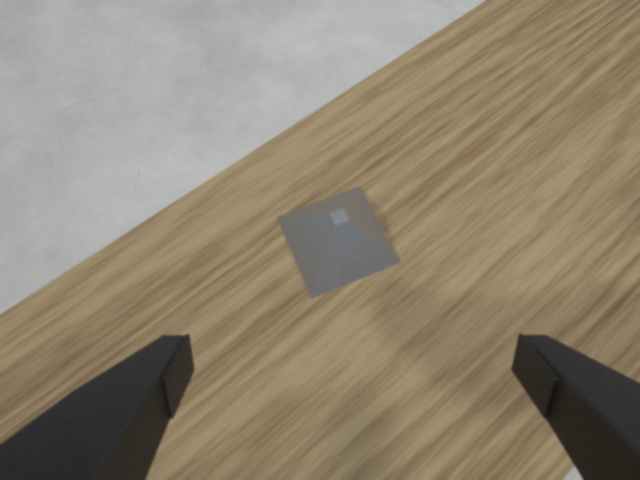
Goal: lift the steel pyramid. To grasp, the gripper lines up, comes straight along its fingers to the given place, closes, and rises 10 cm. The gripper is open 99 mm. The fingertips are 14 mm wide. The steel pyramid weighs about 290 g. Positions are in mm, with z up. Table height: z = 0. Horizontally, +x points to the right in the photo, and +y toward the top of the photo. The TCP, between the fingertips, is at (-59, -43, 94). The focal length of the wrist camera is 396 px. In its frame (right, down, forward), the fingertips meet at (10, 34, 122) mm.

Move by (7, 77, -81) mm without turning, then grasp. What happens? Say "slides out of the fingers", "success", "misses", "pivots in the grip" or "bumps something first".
slides out of the fingers

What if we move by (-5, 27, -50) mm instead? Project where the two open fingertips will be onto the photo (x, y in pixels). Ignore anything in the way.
(222, 306) and (441, 306)

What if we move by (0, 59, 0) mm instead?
(213, 187) and (482, 187)

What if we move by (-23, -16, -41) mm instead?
(160, 408) and (415, 408)
